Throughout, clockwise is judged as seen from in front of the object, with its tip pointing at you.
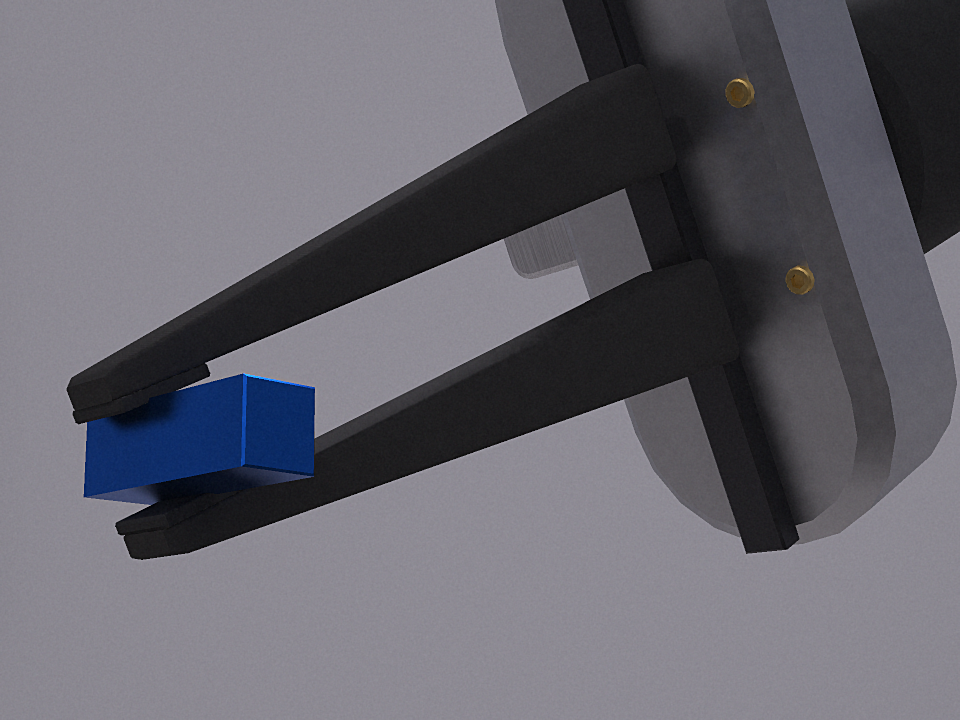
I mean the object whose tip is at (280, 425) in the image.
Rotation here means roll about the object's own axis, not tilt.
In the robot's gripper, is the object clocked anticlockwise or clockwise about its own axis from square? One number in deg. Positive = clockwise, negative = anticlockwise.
27
